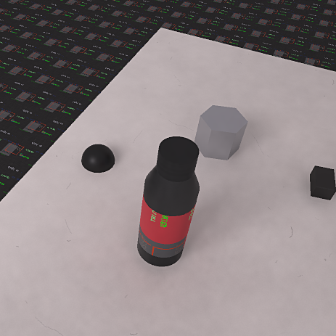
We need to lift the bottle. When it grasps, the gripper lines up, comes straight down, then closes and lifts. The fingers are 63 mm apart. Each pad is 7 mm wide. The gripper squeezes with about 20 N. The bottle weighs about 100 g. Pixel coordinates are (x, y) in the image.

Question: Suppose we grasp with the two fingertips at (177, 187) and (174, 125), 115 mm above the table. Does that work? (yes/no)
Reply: yes
